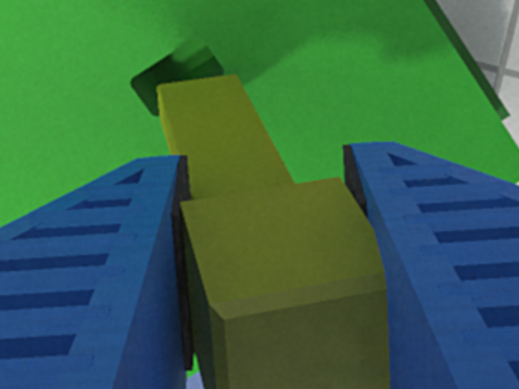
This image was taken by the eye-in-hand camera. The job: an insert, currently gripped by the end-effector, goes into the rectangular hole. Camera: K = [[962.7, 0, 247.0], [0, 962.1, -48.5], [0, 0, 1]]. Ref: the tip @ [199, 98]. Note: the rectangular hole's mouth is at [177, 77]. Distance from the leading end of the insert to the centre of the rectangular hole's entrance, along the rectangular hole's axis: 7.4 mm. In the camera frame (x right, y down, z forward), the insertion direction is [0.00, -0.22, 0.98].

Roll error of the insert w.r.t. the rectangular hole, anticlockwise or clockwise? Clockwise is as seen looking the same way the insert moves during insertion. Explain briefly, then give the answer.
Across its tip, its midline runs from [158, 104] to [238, 92]
Matched to the rectangular hole, that would run from [165, 122] to [232, 74]
So it's rolled about 30° clockwise
Answer: Clockwise

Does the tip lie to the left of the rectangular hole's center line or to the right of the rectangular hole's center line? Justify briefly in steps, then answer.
Tip at [199, 98], rectangular hole at [177, 77]
Gap along the axis ≈ 7.4 mm
Pushed straight in, it lands at [201, 80]
Its miss has a component of 24.7 px to the right
Scale that way ≈ 6.47 px/mm
Offset = 24.7 / 6.47 = 3.8 mm
Answer: Right

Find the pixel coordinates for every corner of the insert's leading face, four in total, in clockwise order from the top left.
[157, 85], [237, 74], [240, 111], [160, 122]

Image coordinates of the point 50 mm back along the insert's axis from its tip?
[280, 296]

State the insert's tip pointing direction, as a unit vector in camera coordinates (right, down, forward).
[-0.21, -0.24, 0.95]

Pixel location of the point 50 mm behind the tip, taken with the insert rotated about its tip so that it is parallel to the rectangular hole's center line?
[172, 287]

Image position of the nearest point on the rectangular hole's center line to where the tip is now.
[173, 94]
